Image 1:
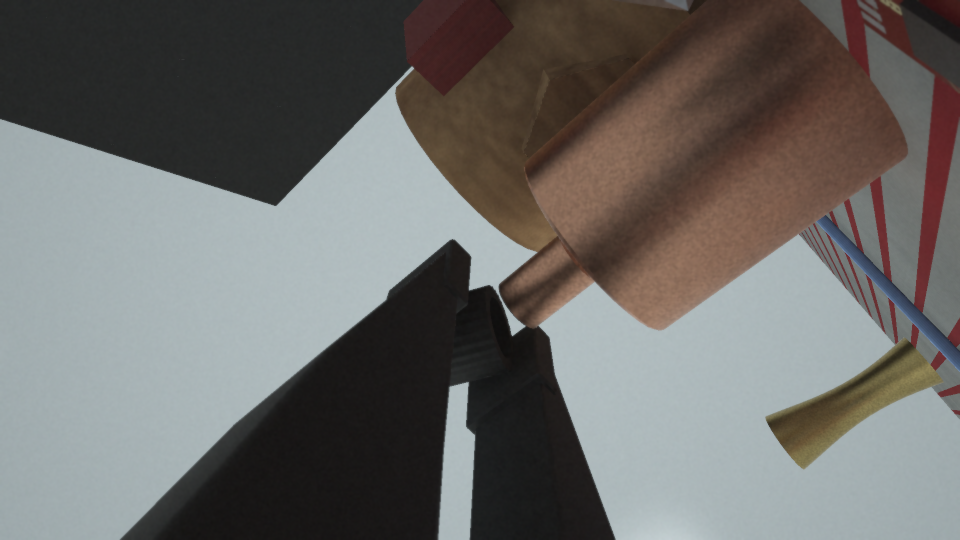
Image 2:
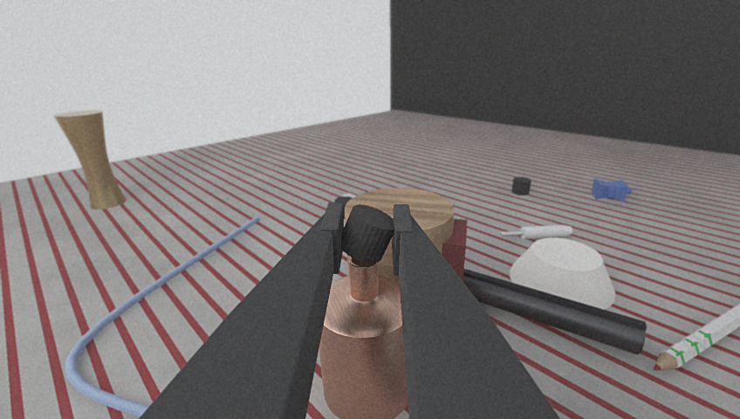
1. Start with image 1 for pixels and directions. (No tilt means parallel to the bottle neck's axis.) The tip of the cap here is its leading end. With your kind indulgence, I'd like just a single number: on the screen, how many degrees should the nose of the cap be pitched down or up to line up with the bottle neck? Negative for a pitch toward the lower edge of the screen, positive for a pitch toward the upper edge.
+23°
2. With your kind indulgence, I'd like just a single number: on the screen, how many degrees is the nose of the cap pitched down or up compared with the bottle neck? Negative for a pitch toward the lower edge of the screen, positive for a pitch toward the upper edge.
-23°
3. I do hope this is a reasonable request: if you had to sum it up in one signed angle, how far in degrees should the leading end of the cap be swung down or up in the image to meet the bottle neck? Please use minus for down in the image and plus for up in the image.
+23°
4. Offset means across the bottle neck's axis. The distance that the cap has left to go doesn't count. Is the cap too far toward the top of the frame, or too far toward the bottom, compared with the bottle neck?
Too far toward the bottom
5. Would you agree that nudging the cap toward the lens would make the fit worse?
Yes
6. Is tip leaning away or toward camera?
away
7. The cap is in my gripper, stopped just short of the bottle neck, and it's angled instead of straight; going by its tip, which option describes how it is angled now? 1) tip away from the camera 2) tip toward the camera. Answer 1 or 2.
1
